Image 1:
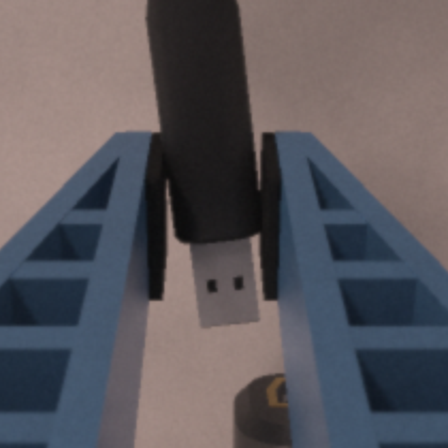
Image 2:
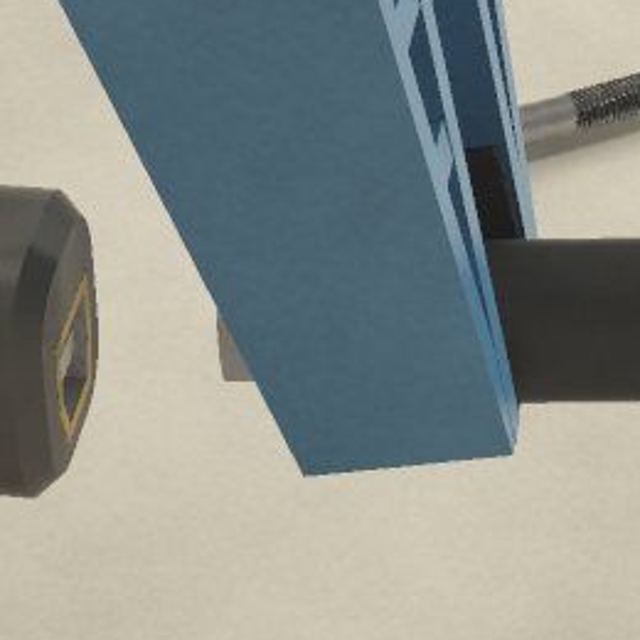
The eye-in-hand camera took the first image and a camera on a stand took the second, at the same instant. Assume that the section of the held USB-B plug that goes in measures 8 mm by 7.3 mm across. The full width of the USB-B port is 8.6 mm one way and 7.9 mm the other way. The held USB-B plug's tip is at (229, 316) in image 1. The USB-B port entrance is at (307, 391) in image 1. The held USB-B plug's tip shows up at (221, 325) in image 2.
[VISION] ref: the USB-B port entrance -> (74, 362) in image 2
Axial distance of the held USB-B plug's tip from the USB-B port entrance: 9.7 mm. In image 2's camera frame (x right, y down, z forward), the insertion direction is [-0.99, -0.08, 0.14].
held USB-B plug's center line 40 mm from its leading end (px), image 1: (193, 19)
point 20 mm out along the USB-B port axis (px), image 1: (309, 248)
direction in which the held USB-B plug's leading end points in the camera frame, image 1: [0.12, 0.97, 0.23]
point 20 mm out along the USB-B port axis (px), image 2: (327, 382)
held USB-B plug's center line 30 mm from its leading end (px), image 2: (590, 320)
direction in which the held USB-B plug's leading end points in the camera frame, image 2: [-1.00, 0.01, 0.07]
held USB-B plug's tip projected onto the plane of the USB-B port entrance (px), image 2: (105, 316)
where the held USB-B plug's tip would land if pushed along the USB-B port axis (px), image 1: (229, 383)
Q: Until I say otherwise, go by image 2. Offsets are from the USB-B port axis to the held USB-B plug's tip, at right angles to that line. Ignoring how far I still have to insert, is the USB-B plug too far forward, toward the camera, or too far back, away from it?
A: It's too far back.
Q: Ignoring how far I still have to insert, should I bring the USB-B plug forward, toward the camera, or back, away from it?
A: I should bring it forward.
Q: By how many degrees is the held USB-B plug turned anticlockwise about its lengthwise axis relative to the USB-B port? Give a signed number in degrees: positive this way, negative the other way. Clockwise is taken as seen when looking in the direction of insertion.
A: -1
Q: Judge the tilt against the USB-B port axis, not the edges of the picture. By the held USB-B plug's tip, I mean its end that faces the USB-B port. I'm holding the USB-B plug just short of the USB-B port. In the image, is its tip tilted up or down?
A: Down
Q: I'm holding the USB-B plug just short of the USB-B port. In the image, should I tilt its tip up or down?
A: Up
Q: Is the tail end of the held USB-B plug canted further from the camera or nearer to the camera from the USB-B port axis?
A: further
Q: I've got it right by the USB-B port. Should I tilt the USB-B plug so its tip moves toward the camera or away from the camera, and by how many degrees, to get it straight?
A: Tip away from the camera, 4°
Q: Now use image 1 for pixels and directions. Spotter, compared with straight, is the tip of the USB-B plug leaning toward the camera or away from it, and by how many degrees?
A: Away from the camera, 2°
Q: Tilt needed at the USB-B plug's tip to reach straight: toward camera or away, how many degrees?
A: Toward, 2°
